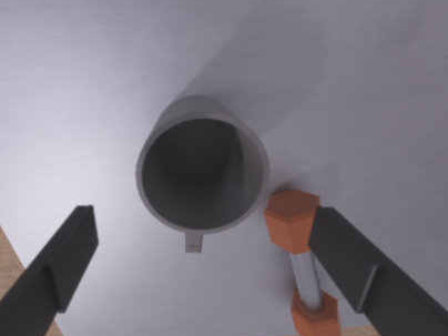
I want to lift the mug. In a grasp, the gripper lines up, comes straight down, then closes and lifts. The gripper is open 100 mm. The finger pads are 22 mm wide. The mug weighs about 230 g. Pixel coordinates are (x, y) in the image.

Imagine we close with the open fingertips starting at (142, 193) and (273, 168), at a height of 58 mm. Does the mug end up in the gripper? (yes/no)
yes
